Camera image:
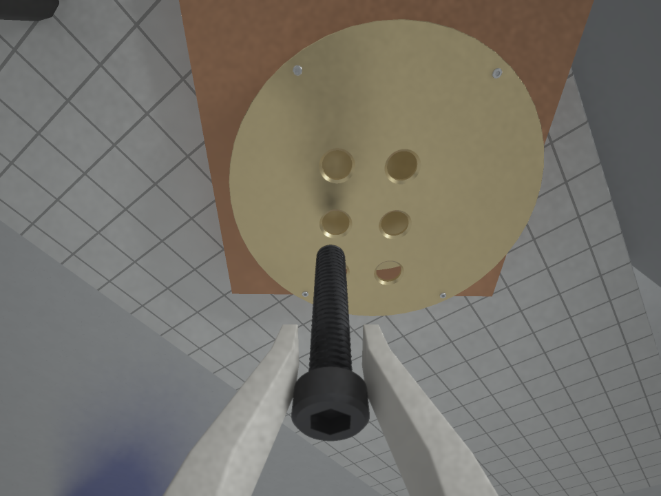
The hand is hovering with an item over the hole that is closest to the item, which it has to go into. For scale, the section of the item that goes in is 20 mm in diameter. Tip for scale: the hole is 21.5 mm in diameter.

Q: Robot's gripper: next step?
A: Move the item 4.1 mm to the right and 2.9 mm nearer to the camera. Then guide it straight in.

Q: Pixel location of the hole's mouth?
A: (335, 224)

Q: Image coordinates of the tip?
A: (330, 256)

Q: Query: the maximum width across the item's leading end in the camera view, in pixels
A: 26

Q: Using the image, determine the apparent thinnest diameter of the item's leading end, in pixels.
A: 22

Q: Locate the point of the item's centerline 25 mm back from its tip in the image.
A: (330, 278)

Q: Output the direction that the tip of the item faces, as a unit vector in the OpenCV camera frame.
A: [0.00, -0.53, 0.85]

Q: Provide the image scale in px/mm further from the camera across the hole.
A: 1.1

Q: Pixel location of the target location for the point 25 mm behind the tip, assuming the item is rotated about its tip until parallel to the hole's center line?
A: (330, 278)

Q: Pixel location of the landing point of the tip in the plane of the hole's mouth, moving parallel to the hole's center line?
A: (330, 227)

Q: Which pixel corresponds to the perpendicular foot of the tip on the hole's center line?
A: (336, 252)
